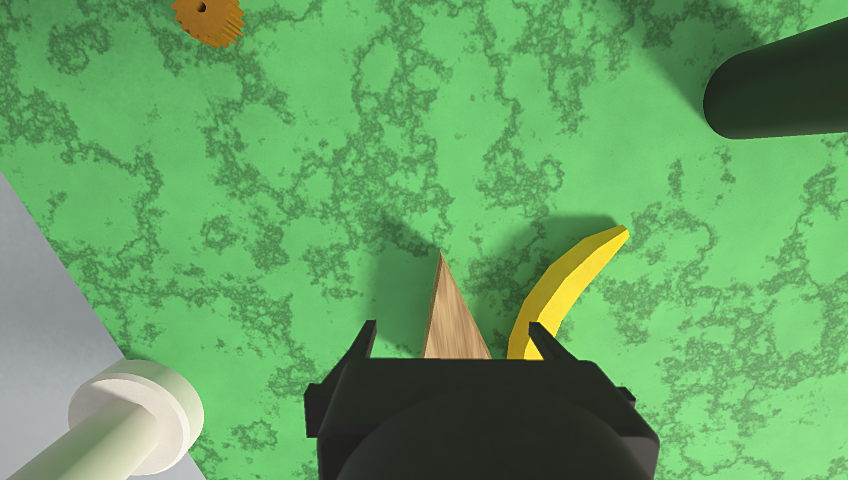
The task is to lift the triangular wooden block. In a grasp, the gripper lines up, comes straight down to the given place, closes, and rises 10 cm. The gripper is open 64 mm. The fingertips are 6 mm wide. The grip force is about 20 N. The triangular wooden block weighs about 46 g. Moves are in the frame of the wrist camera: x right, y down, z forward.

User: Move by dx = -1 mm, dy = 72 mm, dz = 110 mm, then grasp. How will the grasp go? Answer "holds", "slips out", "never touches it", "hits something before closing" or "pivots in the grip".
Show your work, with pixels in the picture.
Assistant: Open fingertips: [395, 386] and [481, 387]
Their height above the table: 14 mm
Way in: clear.
Between the pads: nothing. They close 10 mm to the side of it.
Answer: never touches it

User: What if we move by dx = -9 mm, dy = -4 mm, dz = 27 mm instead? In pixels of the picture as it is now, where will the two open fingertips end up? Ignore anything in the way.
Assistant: [366, 304] and [494, 305]

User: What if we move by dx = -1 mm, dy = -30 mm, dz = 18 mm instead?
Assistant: [380, 252] and [515, 254]
